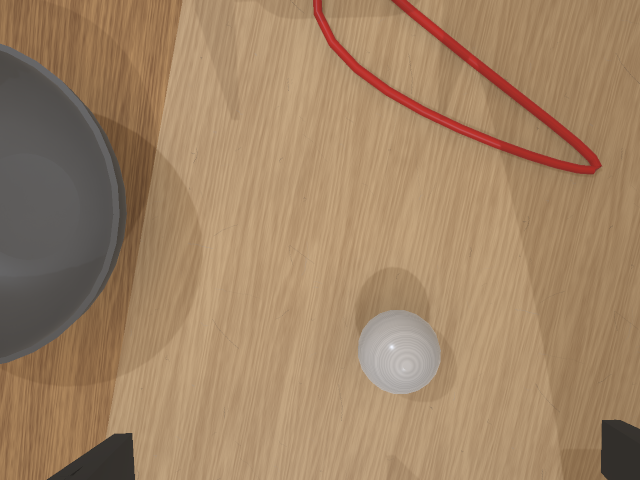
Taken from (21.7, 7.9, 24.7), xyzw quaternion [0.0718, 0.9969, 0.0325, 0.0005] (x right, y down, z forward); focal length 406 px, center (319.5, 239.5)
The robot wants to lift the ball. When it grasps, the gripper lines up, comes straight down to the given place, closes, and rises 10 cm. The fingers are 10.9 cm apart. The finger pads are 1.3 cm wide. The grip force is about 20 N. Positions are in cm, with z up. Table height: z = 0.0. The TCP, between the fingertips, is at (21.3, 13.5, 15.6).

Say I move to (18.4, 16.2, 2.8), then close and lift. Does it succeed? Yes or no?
Yes

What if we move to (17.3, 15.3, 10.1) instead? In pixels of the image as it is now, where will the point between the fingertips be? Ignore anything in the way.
(464, 397)
